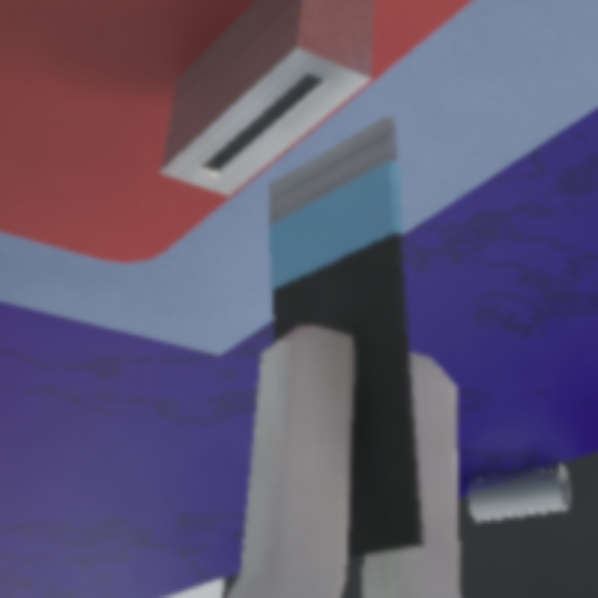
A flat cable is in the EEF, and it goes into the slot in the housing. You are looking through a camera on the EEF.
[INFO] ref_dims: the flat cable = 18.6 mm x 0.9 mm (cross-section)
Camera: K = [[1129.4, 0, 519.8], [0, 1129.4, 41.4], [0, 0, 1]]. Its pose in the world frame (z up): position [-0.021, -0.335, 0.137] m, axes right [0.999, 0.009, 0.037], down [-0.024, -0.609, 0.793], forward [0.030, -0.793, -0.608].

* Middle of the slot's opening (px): (260, 128)
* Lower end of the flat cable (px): (328, 153)
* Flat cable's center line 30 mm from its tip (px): (344, 516)
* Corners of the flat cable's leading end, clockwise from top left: (268, 184), (386, 115), (394, 117), (276, 185)
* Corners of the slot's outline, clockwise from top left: (201, 169), (308, 75), (325, 82), (217, 175)
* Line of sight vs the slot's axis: 57 deg
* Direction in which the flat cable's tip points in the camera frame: [-0.11, -0.90, 0.43]
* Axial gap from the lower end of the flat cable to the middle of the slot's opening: 4 mm
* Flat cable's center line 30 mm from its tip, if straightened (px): (300, 504)
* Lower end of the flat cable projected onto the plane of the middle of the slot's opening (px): (331, 115)
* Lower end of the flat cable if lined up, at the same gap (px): (255, 165)

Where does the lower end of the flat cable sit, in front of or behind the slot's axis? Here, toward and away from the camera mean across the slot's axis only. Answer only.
In front

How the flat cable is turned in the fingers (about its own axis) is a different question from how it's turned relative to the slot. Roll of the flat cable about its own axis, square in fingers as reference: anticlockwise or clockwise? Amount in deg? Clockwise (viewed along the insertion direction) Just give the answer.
Clockwise, 2 deg

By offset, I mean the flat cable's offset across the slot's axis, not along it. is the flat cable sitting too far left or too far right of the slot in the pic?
too far right

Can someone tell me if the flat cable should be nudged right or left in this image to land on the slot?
It should be nudged left.

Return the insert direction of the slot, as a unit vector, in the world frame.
[0.00, 0.00, -1.00]

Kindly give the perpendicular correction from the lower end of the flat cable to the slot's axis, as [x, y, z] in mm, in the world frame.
[-6.7, -1.8, 0.0]

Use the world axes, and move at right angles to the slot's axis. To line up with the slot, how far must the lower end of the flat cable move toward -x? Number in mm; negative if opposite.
7

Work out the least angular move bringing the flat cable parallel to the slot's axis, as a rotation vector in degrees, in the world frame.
[-12, -5, 0]

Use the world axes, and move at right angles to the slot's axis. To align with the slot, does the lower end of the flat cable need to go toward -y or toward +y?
-y

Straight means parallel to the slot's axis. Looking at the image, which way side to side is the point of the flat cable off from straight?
Left

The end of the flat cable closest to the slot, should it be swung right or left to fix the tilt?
It should be swung right.

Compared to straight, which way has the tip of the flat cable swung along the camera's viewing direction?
Toward the camera

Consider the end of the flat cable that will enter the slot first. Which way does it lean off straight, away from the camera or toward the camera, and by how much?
Toward the camera, 11°
